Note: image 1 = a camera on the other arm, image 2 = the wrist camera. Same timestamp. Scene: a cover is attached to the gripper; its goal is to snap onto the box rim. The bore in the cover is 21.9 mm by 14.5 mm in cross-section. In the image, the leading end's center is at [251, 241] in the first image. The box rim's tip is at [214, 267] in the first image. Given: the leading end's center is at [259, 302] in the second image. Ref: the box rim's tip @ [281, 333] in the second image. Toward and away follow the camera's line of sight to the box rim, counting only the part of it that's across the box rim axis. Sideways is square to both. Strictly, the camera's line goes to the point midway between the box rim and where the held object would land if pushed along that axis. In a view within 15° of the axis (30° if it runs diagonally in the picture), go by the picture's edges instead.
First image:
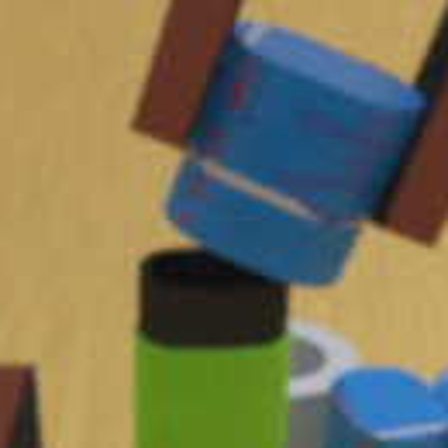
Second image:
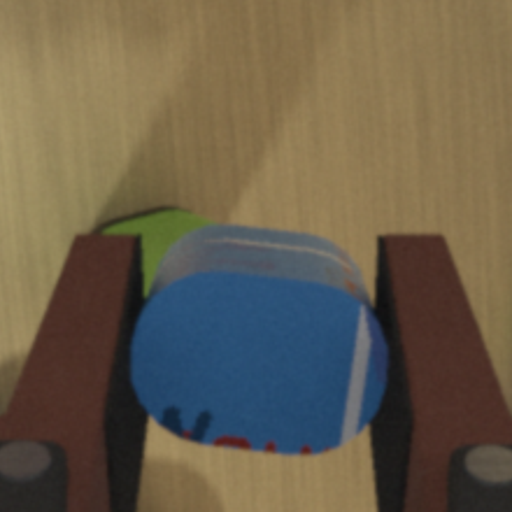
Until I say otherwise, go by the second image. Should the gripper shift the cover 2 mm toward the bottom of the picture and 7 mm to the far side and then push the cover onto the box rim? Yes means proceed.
No. Swing the cover's rear end 13° toward the top of the picture and 15° to the far side, pivoting on its leading end. Turn it 19° counterclockwise, as seen from its rear end. Then make that move, and push it straight on.
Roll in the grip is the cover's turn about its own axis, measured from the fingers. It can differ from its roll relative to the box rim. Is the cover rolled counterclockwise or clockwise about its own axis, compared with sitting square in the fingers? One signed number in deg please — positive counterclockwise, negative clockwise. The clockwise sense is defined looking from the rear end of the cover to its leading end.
-7
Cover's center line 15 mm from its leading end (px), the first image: [295, 139]
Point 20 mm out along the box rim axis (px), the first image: [218, 130]
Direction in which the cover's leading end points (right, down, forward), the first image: [-0.31, 0.80, 0.51]
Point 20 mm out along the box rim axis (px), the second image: [344, 369]
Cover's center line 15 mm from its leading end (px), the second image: [259, 337]
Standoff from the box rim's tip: 7 mm
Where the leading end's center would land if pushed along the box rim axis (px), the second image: [240, 293]
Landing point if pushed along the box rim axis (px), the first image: [248, 287]
